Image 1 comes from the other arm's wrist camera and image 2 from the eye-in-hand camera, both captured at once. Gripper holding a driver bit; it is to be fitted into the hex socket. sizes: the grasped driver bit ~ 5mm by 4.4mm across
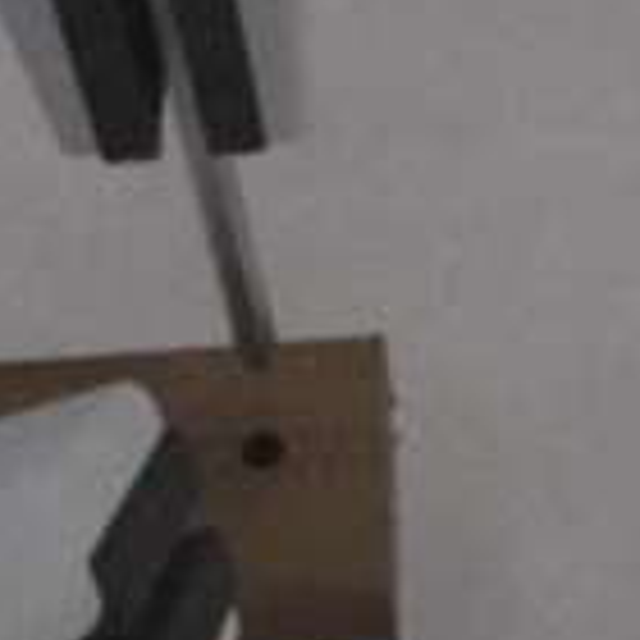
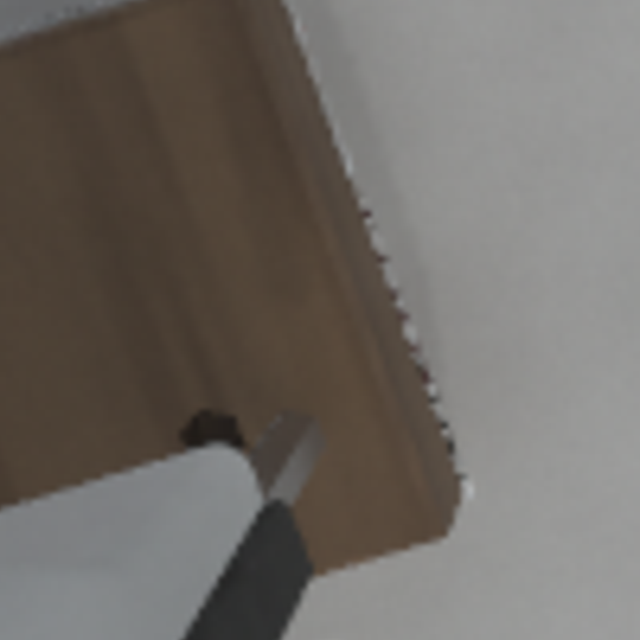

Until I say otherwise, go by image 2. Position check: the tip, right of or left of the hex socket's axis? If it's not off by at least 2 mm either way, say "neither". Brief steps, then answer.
Tip at (296, 436), hex socket at (212, 440)
Gap along the axis ≈ 6.2 mm
Pushed straight in, it lands at (309, 414)
Its miss has a component of 98.0 px right
Scale that way ≈ 12.07 px/mm
Offset = 98.0 / 12.07 = 8.1 mm
Answer: Right
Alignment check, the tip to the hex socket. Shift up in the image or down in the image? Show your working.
Tip at (296, 436), hex socket at (212, 440)
Gap along the axis ≈ 6.2 mm
Pushed straight in, it lands at (309, 414)
Its miss has a component of 25.4 px up in the image
Scale that way ≈ 11.58 px/mm
Offset = 25.4 / 11.58 = 2.2 mm
Answer: Down
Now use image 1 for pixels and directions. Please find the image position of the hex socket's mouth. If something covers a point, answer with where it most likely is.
(262, 449)
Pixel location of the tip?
(259, 358)
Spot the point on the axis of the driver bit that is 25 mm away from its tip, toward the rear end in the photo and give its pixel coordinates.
(225, 225)
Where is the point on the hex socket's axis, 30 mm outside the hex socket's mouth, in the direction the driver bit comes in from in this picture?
(221, 296)
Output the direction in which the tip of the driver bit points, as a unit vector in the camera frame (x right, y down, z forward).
[0.02, 0.59, 0.80]
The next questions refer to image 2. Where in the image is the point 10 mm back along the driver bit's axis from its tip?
(273, 474)
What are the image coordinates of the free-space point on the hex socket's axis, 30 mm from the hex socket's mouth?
(125, 562)
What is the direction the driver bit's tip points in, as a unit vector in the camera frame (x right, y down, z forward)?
[0.00, -0.25, 0.97]
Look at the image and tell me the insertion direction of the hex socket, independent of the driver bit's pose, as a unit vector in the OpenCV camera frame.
[0.00, -0.25, 0.97]
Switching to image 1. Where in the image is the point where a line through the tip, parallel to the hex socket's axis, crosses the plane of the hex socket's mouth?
(266, 388)
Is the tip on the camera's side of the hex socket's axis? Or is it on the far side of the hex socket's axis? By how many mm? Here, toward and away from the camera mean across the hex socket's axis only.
8.1 mm to the far side
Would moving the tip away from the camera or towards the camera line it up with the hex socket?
Towards
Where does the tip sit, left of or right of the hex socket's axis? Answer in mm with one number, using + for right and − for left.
2.3
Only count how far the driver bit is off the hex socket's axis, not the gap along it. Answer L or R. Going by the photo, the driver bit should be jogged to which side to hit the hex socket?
L
